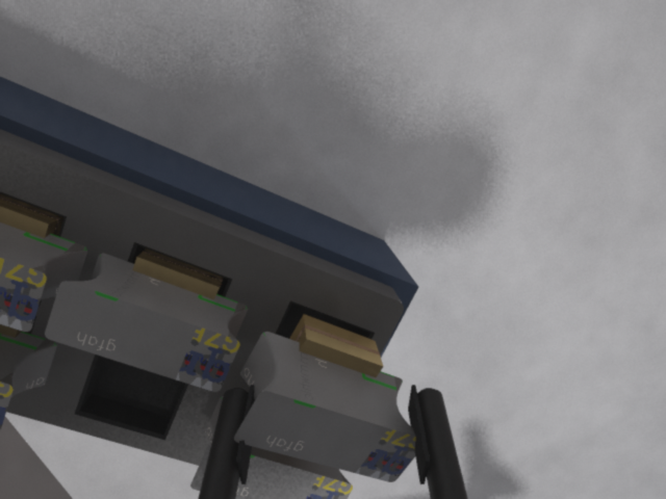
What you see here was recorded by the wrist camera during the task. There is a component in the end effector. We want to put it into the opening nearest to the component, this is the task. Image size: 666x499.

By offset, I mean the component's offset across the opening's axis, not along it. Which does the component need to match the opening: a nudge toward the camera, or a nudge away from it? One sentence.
It needs a nudge away from the camera.
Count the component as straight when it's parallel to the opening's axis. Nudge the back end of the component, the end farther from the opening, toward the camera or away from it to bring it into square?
Toward the camera
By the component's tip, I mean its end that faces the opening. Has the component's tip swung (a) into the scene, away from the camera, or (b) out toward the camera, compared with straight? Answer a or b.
b
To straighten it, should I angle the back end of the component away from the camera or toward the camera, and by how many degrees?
Toward the camera, 8.4 degrees
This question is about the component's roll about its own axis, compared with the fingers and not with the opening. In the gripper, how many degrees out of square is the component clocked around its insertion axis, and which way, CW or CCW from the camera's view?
28.3° CW
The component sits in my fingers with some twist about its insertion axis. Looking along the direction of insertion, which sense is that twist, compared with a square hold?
Clockwise
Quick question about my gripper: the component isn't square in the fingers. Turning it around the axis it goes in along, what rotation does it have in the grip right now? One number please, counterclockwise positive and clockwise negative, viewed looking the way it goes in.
-28.3°
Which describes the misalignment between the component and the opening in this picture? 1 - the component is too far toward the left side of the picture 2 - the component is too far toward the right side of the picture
2
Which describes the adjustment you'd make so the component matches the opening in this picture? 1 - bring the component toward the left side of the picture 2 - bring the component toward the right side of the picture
1
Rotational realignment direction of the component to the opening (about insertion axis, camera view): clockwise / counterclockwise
counterclockwise
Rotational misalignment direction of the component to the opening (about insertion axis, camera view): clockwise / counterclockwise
clockwise
